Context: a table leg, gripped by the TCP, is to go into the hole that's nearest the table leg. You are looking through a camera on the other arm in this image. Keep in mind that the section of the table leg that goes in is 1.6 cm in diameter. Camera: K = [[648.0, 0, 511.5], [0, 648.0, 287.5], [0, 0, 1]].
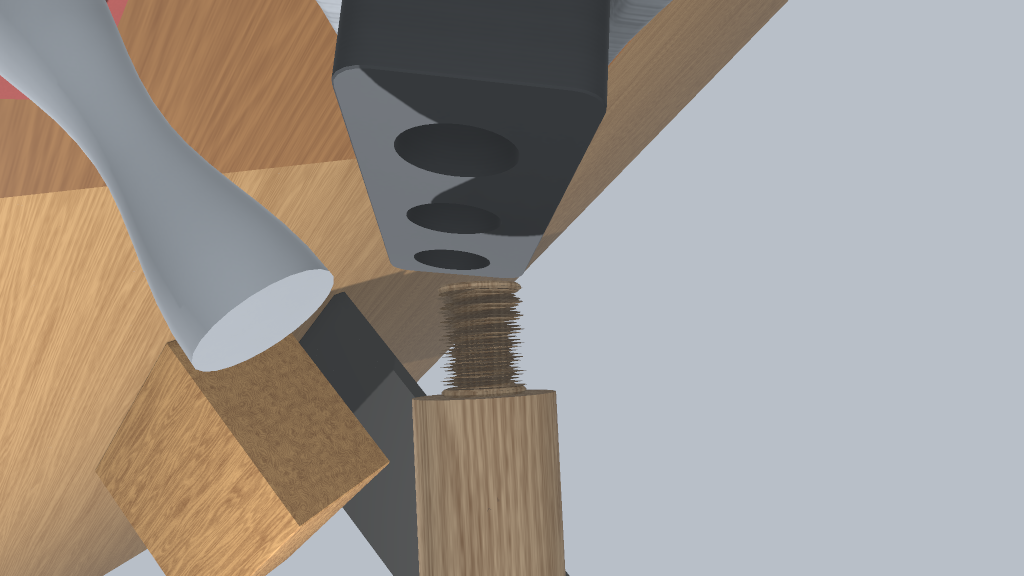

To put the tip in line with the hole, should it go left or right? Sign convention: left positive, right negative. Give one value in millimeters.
6
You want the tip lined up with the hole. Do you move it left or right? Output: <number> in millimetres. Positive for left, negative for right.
6
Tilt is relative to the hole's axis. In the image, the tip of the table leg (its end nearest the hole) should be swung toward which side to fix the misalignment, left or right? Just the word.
right
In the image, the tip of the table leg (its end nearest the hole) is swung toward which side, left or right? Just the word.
left
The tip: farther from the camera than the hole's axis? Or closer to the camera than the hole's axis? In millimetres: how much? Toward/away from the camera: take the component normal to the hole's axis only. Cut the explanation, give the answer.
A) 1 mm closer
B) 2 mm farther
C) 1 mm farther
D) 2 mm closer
B
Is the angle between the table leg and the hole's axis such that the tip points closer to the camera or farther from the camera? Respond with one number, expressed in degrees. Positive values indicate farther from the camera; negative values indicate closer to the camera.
-6
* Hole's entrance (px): (454, 219)
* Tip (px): (479, 285)
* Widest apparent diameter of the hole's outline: 95 px
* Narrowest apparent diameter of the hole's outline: 30 px
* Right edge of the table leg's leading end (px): (518, 284)
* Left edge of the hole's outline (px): (406, 215)
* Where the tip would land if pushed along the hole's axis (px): (483, 226)
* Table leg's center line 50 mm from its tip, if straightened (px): (457, 574)
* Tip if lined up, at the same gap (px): (448, 280)
